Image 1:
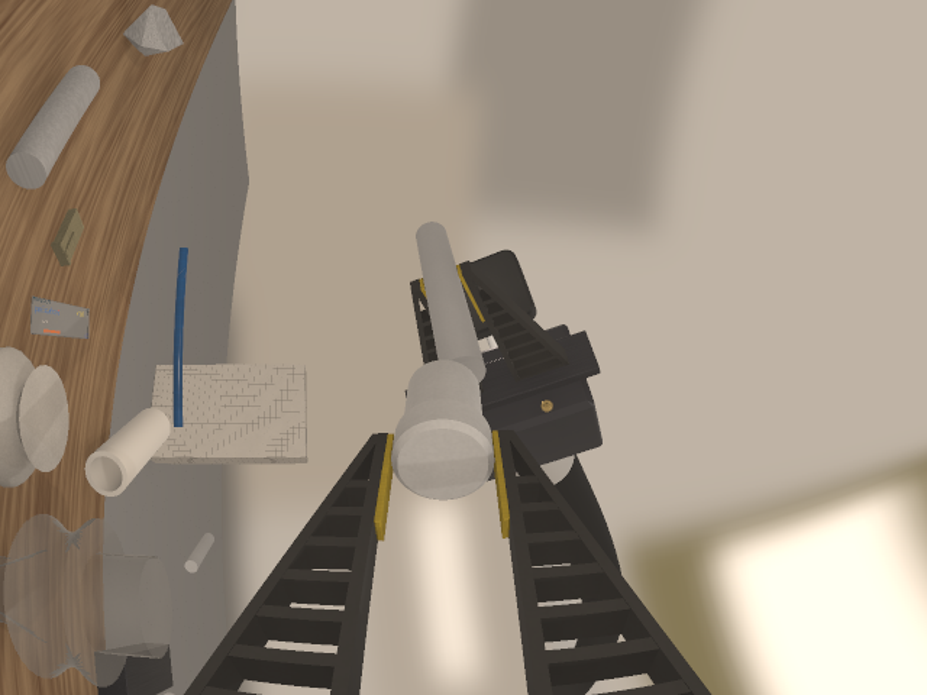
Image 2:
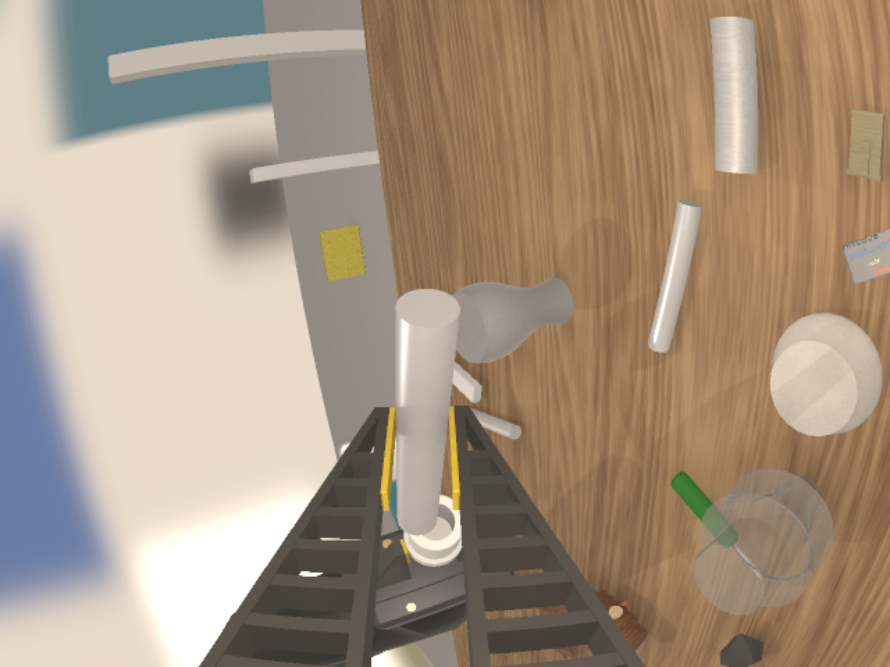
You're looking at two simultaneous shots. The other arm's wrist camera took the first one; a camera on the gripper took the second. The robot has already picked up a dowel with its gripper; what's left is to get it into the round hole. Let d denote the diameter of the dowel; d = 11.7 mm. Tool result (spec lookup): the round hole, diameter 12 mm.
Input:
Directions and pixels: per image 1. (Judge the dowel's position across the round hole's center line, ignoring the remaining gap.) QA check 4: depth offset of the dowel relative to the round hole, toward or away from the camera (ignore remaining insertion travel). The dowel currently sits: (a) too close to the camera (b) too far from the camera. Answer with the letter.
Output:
a
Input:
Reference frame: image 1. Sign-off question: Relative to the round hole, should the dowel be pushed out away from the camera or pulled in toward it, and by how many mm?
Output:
Out away from the camera, 1.8 mm
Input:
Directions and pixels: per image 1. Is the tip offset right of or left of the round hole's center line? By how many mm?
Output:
right, 5.2 mm
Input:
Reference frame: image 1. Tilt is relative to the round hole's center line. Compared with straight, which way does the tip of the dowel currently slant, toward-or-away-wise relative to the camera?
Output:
Away from the camera
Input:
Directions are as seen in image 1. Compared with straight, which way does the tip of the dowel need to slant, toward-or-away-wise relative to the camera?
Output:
Toward the camera
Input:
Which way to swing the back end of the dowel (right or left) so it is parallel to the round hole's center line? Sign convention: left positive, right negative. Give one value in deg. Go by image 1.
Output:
-8
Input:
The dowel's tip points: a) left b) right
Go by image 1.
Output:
b
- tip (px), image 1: (463, 373)
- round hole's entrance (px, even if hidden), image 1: (443, 391)
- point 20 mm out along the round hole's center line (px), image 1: (444, 355)
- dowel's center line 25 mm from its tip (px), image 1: (450, 316)
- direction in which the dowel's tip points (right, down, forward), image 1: [0.16, 0.63, -0.76]
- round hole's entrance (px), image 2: (435, 521)
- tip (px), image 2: (417, 518)
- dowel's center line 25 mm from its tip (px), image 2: (419, 471)
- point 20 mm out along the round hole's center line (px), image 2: (437, 506)
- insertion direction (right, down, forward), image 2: [-0.04, 0.56, 0.83]
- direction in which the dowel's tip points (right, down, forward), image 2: [-0.07, 0.76, 0.64]
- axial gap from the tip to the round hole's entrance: 5.9 mm
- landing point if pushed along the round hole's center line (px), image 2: (417, 522)
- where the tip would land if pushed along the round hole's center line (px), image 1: (464, 384)
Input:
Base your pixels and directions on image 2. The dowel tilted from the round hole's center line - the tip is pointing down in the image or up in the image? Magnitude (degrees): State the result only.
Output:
down, 16 degrees
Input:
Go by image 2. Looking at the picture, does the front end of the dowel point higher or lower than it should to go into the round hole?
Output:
lower
